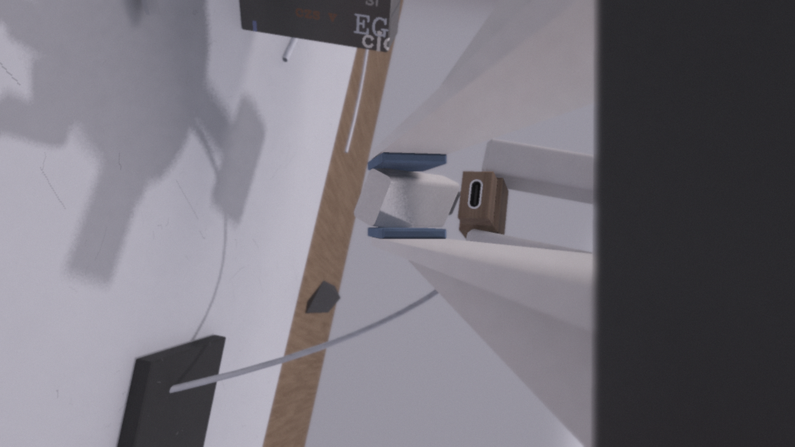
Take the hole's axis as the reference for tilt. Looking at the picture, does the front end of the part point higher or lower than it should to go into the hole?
higher
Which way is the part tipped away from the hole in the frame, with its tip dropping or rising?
rising
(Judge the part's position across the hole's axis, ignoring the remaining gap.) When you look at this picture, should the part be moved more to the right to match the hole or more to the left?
right
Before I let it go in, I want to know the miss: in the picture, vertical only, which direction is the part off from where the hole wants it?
Down
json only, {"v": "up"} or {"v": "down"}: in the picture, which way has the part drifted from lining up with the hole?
{"v": "down"}
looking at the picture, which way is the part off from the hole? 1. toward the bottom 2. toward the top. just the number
1
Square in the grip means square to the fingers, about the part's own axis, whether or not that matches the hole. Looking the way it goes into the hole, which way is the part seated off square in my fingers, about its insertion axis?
Clockwise
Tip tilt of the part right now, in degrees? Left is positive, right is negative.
-15°
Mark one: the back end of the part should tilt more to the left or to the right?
right
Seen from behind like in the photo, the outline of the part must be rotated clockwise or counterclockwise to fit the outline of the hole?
counterclockwise
